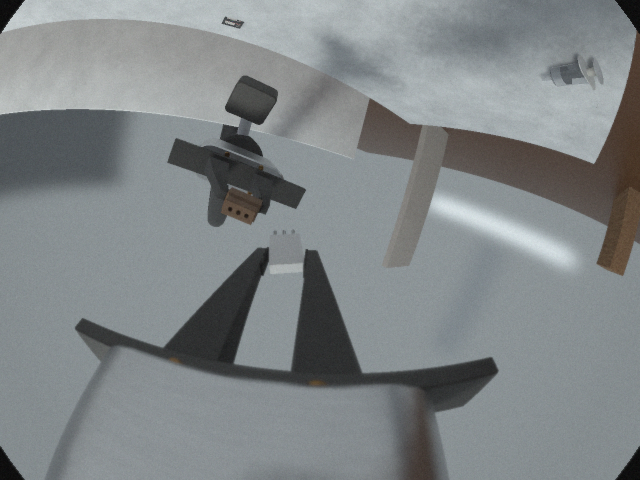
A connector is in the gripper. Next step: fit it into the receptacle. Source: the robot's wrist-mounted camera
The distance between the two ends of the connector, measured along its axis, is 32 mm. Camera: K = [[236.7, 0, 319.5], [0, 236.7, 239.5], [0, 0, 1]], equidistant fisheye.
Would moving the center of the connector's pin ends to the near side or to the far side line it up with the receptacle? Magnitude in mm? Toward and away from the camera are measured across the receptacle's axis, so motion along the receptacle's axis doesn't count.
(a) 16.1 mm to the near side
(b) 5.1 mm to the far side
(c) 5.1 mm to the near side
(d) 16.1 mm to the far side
c
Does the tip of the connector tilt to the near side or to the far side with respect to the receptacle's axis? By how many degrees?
9 degrees to the near side
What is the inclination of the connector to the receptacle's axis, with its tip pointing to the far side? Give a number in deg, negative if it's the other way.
-9
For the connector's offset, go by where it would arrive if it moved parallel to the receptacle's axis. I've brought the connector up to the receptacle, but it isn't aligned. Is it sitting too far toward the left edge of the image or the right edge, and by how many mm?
The right edge, 27.7 mm
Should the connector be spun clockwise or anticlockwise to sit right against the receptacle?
clockwise
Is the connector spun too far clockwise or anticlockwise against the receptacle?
anticlockwise
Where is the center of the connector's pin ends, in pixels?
(284, 231)
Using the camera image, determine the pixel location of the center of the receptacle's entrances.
(238, 212)
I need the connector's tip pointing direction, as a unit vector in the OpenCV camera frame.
[-0.17, -0.57, 0.81]
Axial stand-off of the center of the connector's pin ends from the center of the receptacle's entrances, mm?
3.1 mm
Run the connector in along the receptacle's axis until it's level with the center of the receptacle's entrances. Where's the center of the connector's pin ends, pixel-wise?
(284, 229)
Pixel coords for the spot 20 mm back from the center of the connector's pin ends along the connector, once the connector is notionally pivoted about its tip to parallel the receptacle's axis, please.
(285, 247)
